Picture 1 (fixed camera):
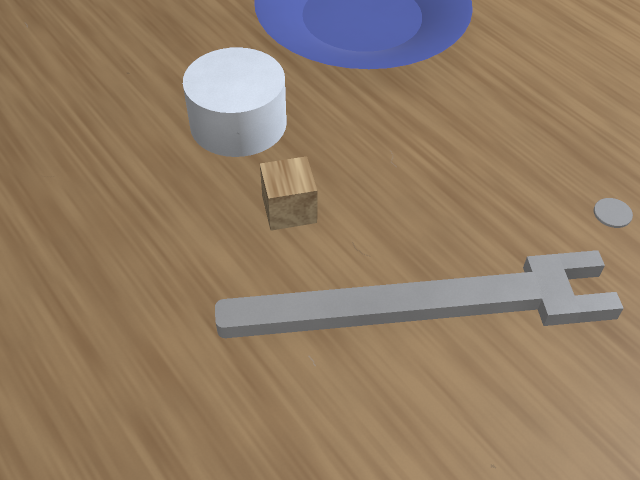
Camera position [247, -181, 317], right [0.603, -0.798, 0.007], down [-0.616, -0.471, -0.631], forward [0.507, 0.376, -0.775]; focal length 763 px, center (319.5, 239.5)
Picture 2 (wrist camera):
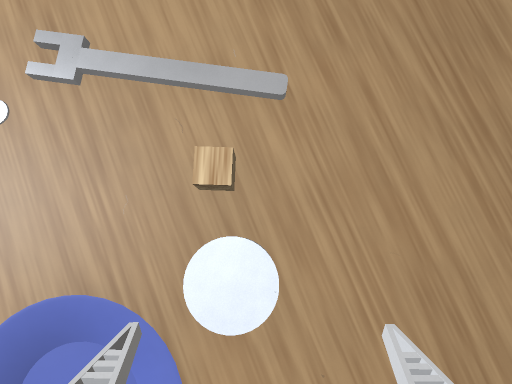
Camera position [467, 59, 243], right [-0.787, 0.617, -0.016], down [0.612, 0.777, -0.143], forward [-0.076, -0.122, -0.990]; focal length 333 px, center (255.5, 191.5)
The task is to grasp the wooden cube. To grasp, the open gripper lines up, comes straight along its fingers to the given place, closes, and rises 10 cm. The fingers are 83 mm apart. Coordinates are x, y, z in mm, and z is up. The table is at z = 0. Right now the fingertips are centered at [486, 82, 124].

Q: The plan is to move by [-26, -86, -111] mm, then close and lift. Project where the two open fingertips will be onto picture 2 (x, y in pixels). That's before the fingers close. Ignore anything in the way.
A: [156, 163] and [273, 163]

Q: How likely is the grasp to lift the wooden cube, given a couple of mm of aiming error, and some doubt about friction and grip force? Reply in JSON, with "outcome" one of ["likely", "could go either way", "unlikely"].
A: {"outcome": "likely"}
